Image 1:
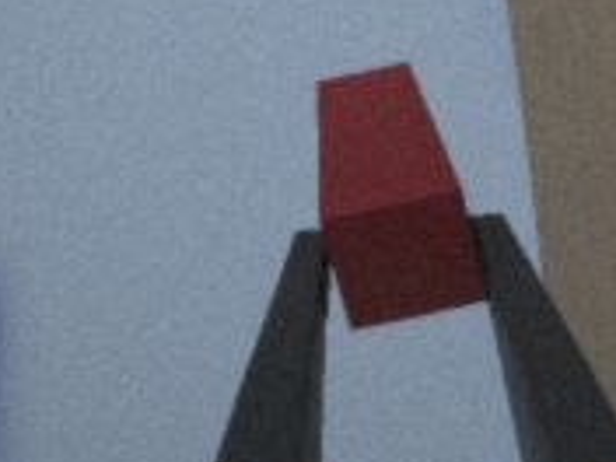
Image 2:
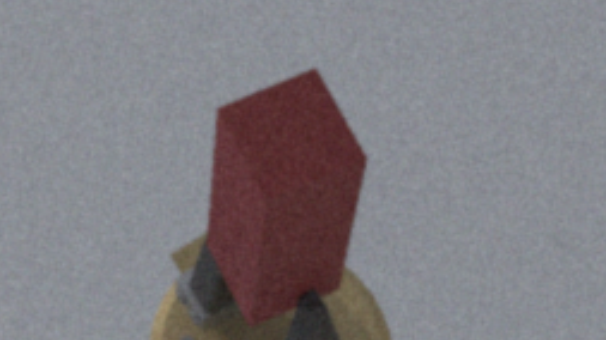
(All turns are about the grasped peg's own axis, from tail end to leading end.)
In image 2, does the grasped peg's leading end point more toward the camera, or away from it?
toward
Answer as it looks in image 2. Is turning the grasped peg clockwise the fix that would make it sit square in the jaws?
no
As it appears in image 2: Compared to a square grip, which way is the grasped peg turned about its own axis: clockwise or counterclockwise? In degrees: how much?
clockwise, 7°
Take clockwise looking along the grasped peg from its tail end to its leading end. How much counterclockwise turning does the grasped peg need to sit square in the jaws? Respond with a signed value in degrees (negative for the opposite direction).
-7
